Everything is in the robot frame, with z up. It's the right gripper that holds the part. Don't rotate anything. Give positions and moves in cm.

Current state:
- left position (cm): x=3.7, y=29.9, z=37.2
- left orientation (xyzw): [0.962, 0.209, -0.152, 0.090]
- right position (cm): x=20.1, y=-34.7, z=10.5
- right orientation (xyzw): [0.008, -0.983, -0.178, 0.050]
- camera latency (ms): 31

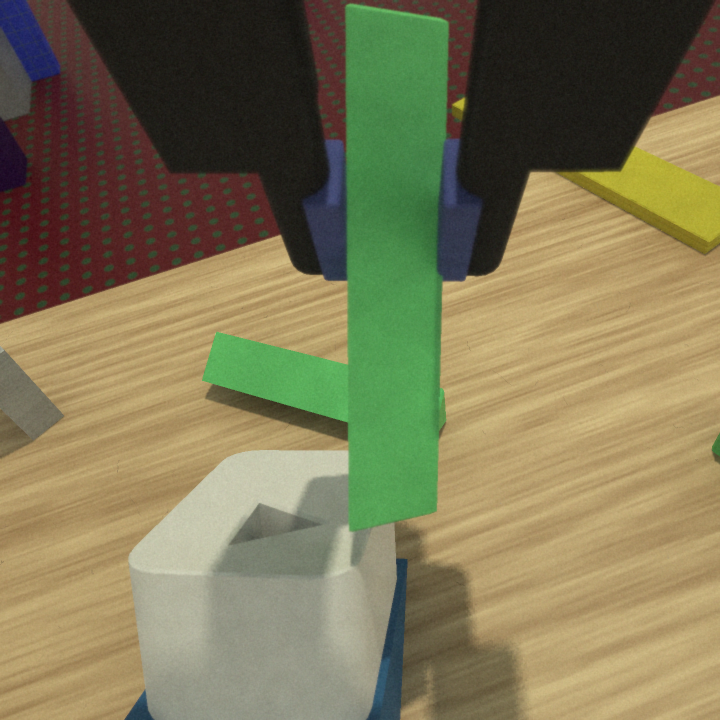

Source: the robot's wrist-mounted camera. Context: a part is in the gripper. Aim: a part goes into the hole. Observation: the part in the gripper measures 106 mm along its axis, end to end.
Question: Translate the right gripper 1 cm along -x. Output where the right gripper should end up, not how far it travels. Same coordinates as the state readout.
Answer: x=19.1, y=-34.7, z=10.5
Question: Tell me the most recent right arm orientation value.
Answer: [0.008, -0.983, -0.178, 0.050]
